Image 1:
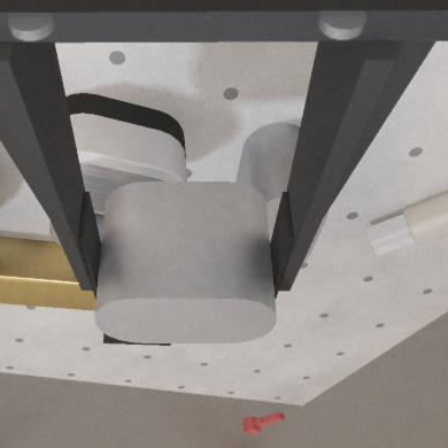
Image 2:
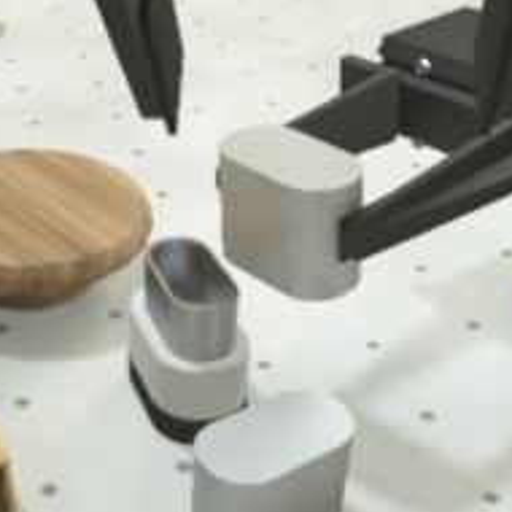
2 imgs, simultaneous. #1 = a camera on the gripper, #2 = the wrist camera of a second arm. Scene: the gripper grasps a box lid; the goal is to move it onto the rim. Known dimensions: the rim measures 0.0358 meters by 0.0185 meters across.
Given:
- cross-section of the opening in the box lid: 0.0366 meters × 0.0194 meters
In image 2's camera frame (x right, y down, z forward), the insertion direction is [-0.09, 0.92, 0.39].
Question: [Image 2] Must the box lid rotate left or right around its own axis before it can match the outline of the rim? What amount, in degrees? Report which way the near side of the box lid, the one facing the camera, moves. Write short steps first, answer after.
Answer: Across its leading end, its midline runs from (257, 280) to (320, 248)
Matched to the rim, that would run from (249, 273) to (329, 254)
So it's rolled about 20° right
=> 20° left
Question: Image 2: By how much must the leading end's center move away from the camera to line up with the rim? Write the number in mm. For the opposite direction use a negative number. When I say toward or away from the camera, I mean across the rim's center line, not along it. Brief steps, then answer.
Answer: Image 2: leading end at (289, 264), rim at (190, 271)
Image 1: leading end at (185, 210), rim at (114, 236)
Let g be the gap along the axis, d the offset away from image 2's camera, and s the offset to the right in image 2
s ≈ 25.3 mm
In image 2 it looks 2.9 mm out along the axis: 0.84 g + 0.54 d - 0.03 s = 2.9
In image 1 it looks -6.9 mm out along the axis: 0.79 g - 0.38 d - 0.49 s = -6.9
Solving: g = 5.8 mm, d = -2.3 mm
=> 2.3
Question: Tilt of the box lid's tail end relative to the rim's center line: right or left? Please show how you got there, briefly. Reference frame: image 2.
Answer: Leading end at (289, 264)
30 mm back along its center line: (289, 159)
If it were straight, that would be at (299, 159)
The difference has a component of 9.9 px left
At about 4.12 px/mm, that's 9.9 / 4.12 = 2.4 mm
Its tail end leans asin(2.4 / 30) = 5° that way, so its leading end points right
=> Left
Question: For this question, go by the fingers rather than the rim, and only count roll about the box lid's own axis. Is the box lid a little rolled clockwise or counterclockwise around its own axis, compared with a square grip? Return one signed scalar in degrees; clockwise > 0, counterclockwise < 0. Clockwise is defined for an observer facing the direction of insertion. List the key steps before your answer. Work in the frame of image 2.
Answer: Across its leading end, its midline runs from (257, 280) to (320, 248)
Square in the fingers, that would run from (257, 280) to (320, 248)
So it's rolled about 0°
=> 0
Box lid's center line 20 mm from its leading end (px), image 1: (185, 280)
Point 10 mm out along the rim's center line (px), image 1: (114, 265)
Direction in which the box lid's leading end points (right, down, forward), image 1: [0.01, -0.86, 0.51]
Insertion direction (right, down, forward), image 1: [-0.05, -0.83, 0.56]
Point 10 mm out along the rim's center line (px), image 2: (192, 238)
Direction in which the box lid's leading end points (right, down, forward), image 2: [-0.01, 0.92, 0.39]
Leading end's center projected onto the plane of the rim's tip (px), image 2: (288, 283)
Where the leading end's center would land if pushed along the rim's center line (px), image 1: (184, 193)
